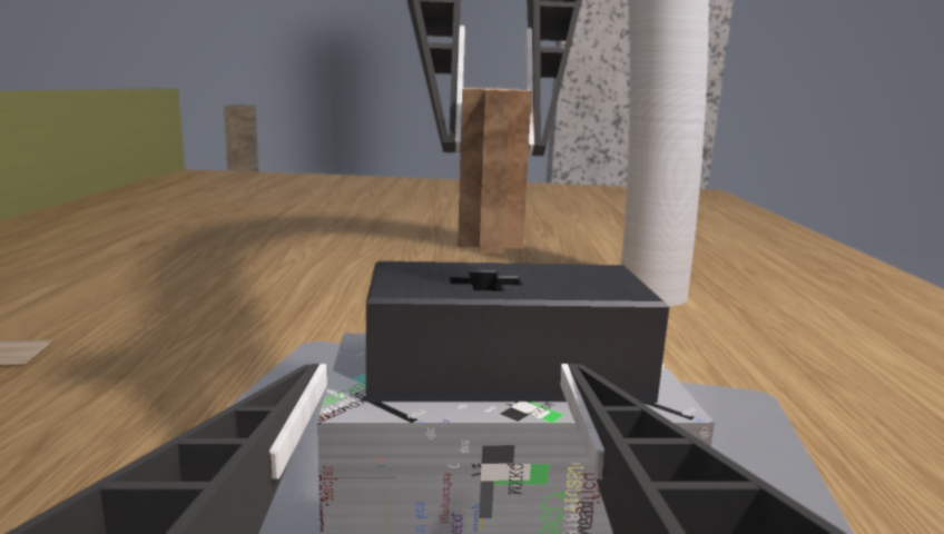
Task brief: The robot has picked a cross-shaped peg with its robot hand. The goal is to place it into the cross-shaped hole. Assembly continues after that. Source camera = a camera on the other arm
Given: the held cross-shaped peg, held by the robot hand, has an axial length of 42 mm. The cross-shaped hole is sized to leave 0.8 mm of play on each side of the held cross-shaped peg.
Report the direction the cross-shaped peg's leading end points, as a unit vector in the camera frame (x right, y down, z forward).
[-0.03, 0.96, 0.28]

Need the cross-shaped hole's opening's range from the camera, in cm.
18.8 cm

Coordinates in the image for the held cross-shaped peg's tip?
(489, 244)

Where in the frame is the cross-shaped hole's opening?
(485, 280)

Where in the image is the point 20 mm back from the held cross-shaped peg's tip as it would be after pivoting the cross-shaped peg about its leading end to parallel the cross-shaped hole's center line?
(493, 173)

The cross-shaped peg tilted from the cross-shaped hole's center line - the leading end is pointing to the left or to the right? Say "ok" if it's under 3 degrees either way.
ok

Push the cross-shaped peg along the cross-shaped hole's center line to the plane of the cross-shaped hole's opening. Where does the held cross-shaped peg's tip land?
(488, 280)

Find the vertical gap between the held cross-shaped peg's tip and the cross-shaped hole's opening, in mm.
10 mm

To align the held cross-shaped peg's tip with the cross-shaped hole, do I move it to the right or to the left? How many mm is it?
Left, 1 mm

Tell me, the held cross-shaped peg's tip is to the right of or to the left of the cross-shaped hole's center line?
Right

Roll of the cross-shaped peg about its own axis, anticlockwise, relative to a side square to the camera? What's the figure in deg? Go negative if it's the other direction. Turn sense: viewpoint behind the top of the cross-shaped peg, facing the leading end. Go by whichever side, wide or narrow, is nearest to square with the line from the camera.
+3

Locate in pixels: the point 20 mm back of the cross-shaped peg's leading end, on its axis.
(492, 173)
